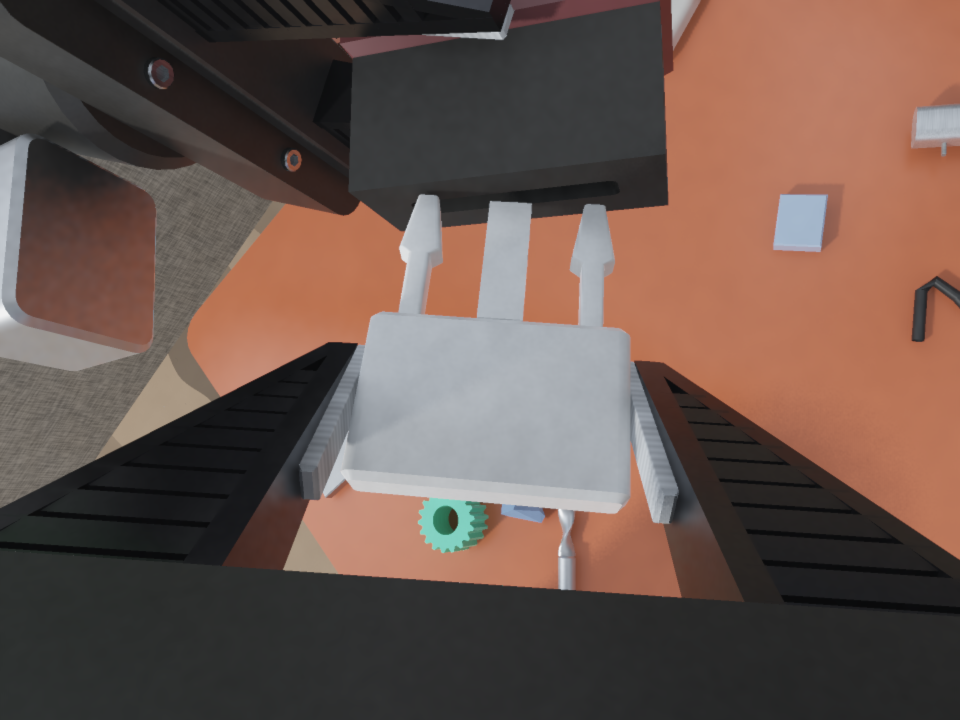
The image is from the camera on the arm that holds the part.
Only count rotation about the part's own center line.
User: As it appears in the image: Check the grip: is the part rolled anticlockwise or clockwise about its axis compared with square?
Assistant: anticlockwise
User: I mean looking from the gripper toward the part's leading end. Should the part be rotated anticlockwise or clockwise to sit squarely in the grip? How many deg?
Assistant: 2° clockwise
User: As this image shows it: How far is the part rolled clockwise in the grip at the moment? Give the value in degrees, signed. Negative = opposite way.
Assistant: -2
